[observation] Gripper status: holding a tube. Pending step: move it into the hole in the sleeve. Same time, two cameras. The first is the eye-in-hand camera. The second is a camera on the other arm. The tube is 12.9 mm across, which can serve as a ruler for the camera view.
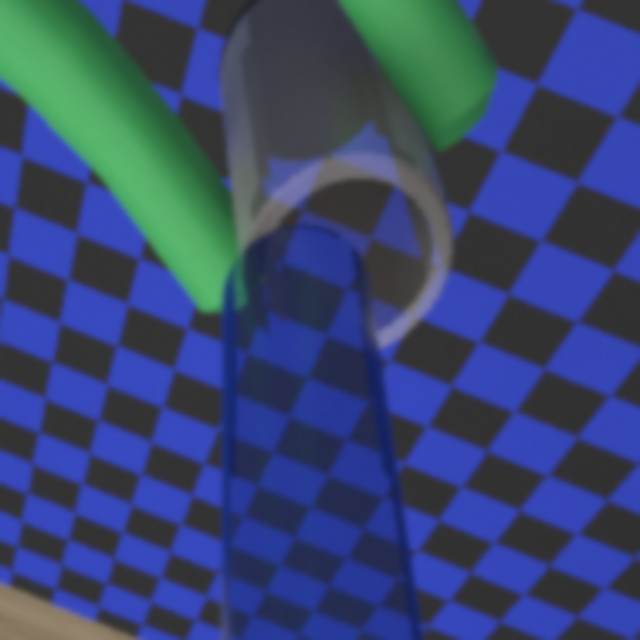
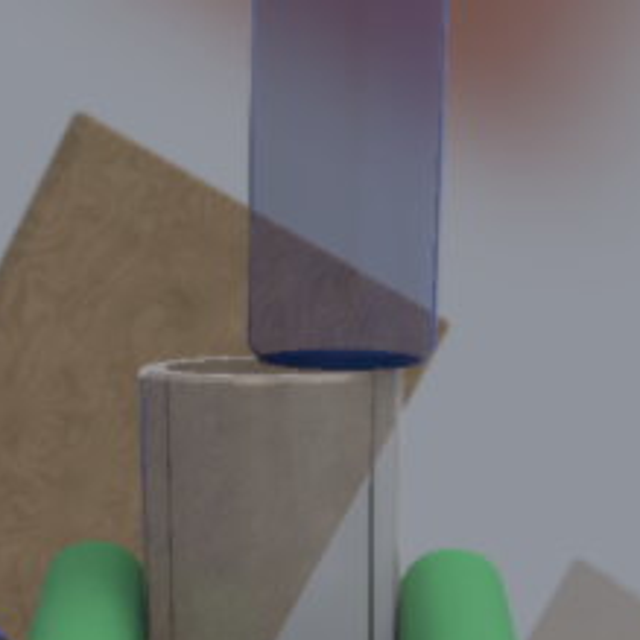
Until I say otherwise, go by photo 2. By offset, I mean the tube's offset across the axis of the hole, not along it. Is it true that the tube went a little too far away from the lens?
No
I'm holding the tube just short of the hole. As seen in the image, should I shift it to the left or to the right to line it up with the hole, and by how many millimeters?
To the left, 4.9 mm
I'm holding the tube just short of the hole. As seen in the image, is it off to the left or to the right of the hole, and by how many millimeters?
To the right, 4.9 mm
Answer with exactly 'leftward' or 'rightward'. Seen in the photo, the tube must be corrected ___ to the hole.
leftward
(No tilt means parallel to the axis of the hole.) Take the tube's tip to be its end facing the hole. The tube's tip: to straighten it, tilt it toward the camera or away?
Toward, by 3°.
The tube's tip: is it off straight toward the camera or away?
Away, by 3°.
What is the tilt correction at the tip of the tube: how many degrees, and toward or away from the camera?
3° toward the camera
